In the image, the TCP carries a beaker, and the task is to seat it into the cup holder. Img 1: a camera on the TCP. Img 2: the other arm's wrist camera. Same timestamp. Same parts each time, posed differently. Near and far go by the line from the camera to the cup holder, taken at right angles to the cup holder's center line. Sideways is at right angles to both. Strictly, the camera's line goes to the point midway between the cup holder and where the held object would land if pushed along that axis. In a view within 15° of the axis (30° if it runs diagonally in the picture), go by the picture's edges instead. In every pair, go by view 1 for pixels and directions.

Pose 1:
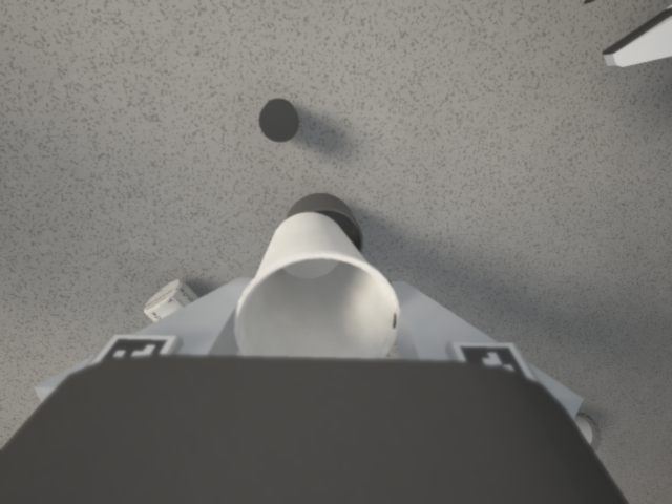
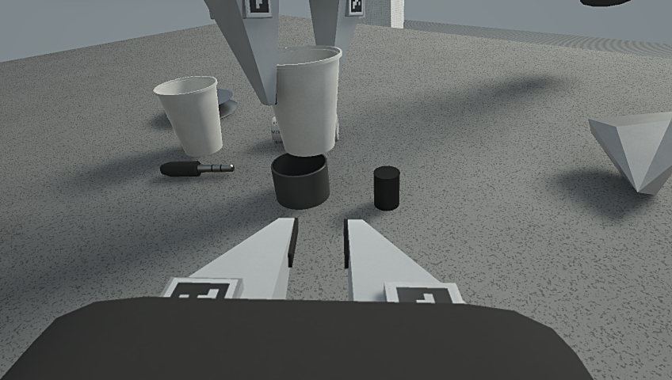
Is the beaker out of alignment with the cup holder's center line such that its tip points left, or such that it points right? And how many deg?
right, 1°
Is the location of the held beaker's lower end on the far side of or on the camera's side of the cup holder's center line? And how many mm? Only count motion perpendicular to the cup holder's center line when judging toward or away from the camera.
camera's side, 6 mm
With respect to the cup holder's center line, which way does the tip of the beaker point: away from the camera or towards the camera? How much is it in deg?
towards, 1°

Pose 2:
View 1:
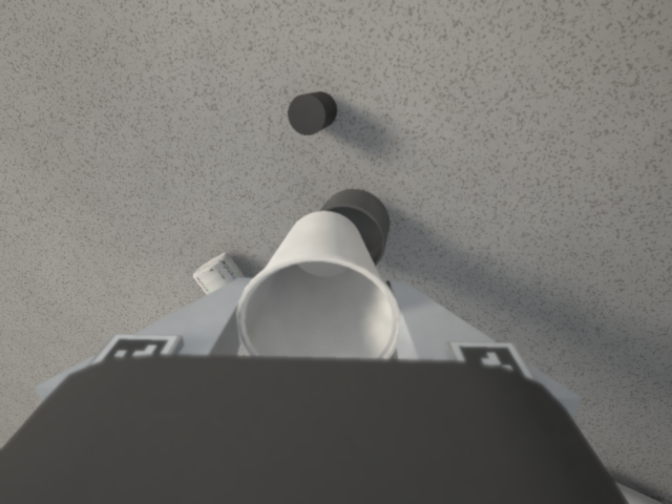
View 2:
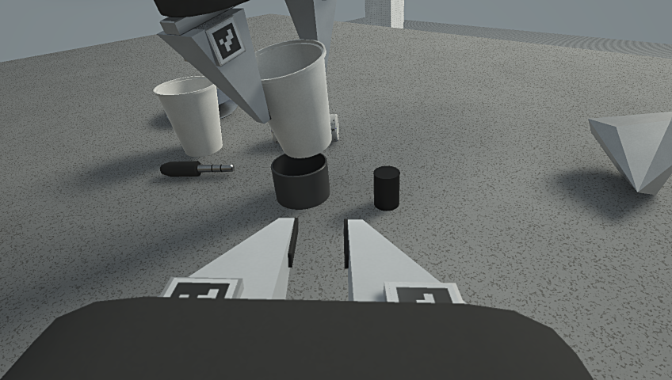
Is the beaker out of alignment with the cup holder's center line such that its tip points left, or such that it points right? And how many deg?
left, 11°

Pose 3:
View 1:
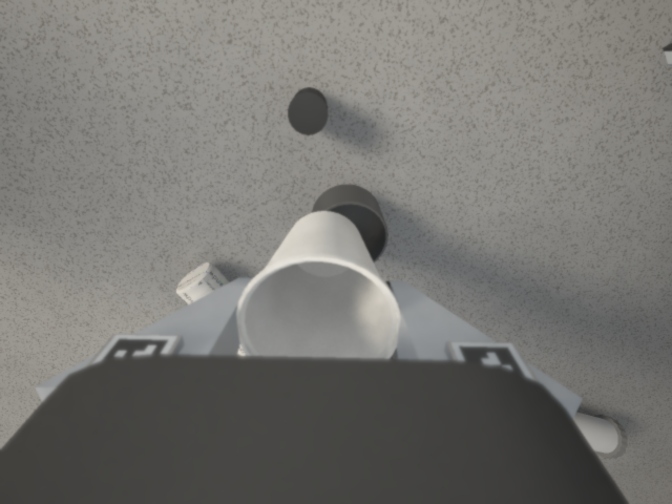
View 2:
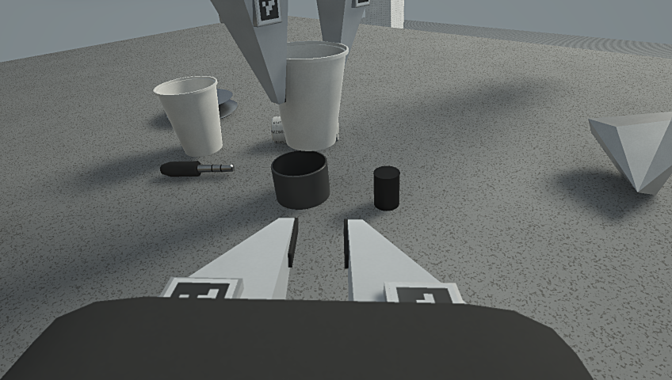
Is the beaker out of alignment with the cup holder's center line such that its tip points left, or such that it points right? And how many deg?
right, 2°
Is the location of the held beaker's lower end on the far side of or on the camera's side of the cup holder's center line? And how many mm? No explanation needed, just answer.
camera's side, 4 mm
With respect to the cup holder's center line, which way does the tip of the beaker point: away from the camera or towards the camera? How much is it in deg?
away, 2°

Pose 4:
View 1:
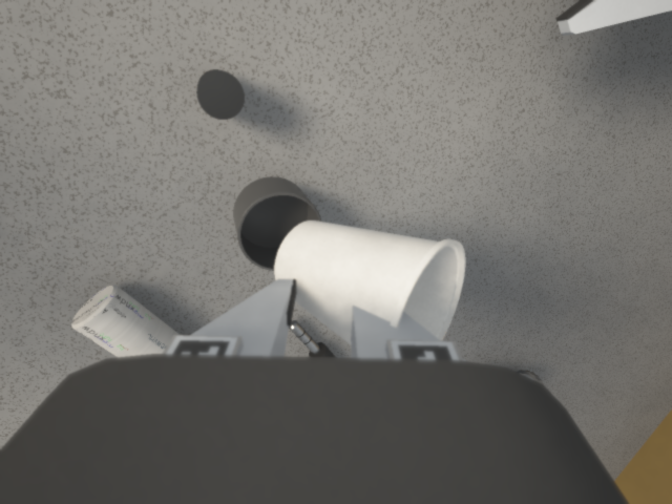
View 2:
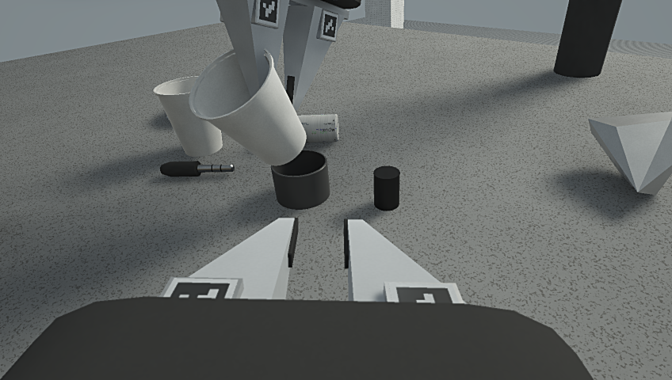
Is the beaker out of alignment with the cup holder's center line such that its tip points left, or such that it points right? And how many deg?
left, 29°
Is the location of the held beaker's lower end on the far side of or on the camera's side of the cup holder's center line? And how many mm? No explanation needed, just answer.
far side, 8 mm
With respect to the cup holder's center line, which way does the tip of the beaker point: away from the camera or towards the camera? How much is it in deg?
towards, 13°

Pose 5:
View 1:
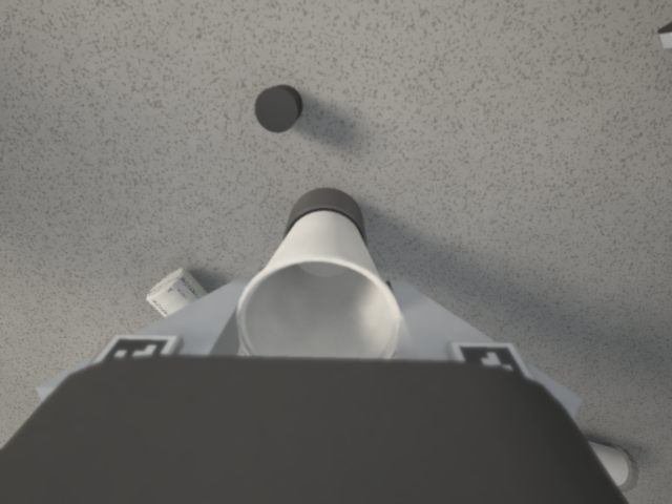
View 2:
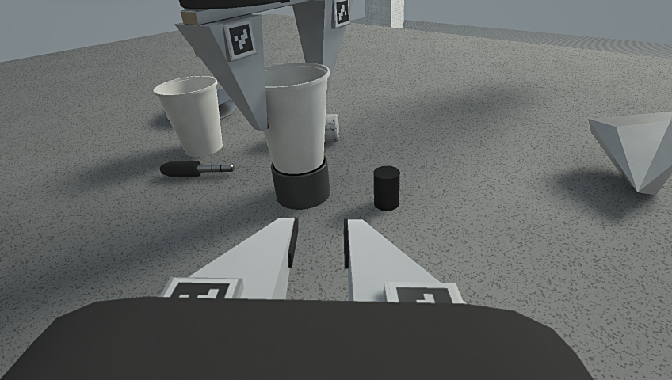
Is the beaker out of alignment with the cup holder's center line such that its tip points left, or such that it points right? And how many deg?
0°
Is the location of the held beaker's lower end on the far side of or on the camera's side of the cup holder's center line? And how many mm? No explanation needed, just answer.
0 mm
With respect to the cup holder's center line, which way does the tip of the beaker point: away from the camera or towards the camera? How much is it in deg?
0°
